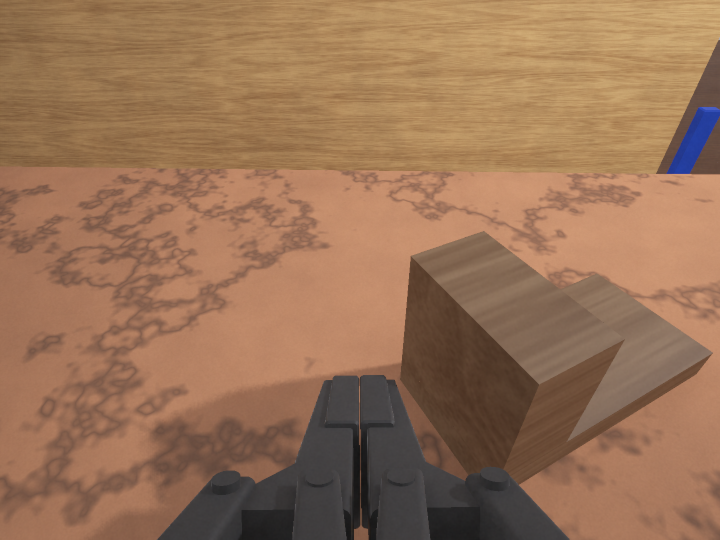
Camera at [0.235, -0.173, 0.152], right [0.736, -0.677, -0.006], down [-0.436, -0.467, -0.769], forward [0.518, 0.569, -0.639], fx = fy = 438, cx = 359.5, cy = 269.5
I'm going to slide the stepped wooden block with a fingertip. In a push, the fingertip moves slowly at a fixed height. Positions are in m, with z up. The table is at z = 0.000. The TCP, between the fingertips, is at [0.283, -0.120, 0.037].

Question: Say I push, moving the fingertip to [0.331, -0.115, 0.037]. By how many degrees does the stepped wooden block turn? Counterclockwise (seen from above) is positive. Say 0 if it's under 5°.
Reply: -16
